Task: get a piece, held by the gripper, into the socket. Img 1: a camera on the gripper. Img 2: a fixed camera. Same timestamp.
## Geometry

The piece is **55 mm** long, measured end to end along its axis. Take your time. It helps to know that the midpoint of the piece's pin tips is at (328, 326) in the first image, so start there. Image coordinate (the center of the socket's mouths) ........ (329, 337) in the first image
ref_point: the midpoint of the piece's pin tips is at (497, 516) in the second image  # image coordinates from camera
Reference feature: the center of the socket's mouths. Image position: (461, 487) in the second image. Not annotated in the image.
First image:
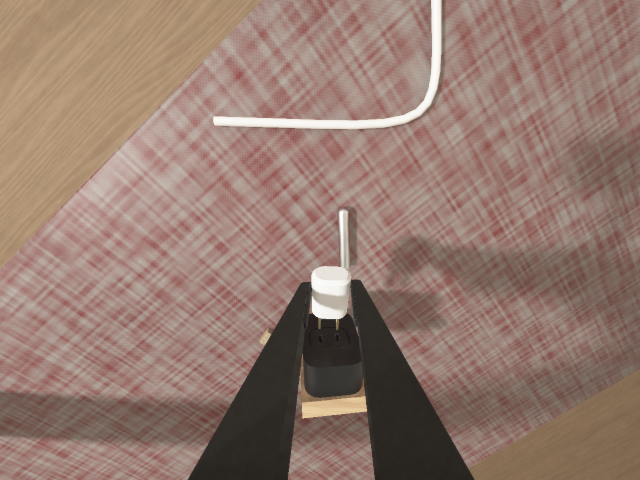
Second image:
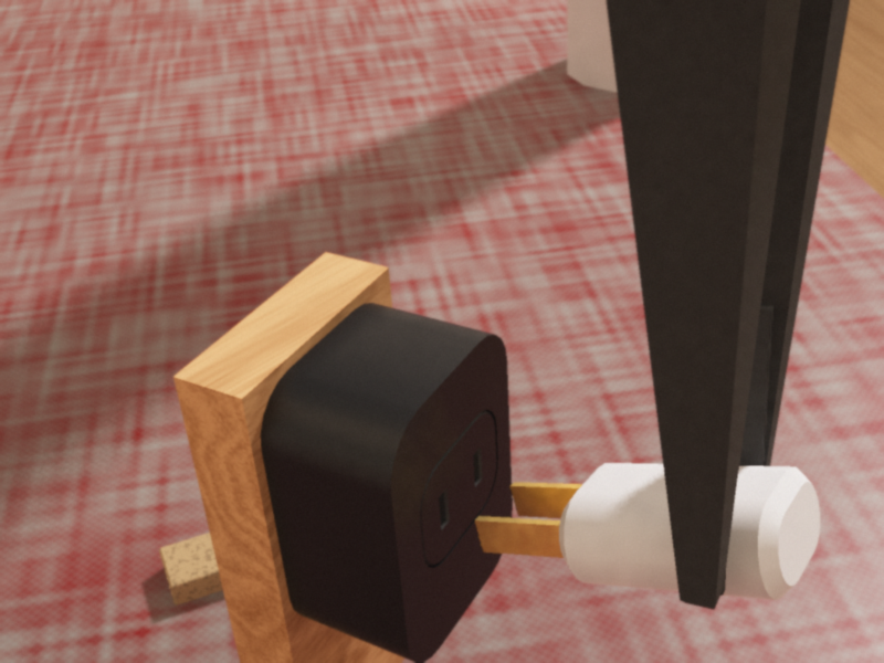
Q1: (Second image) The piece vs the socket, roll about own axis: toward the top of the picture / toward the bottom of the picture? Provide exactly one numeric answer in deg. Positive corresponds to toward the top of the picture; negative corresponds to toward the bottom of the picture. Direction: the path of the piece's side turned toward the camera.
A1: +9
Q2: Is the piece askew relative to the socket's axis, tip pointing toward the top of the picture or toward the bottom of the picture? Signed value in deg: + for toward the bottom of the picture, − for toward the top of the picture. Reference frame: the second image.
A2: +13
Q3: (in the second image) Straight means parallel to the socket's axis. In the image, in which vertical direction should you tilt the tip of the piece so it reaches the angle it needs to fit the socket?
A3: Up
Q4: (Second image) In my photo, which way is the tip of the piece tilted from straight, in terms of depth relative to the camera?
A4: Away from the camera
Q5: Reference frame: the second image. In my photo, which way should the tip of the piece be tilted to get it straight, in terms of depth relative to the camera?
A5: Toward the camera
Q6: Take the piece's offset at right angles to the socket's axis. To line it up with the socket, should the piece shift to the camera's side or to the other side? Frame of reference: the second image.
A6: the camera's side
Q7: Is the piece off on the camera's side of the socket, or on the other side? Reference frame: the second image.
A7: the other side
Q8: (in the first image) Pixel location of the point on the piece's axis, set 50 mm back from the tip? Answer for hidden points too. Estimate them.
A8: (331, 279)
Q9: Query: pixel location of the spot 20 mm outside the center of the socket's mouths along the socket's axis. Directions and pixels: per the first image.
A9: (329, 314)
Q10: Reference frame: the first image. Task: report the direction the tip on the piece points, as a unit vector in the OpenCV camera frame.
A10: [-0.02, 0.78, 0.62]
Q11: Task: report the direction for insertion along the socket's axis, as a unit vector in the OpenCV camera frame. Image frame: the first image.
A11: [0.01, 0.94, 0.34]
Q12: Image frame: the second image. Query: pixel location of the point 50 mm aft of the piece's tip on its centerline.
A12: (767, 530)
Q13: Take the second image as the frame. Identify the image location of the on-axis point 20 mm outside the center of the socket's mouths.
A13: (562, 521)
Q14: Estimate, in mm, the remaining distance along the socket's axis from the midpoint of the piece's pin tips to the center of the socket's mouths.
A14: 7 mm
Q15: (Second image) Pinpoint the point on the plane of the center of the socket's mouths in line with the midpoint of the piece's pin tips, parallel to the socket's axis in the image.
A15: (462, 504)
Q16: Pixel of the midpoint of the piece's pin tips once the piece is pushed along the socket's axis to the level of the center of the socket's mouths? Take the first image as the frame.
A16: (328, 334)
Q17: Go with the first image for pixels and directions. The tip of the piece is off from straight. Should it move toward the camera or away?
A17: toward
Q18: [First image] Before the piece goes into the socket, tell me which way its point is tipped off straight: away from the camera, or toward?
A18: Away
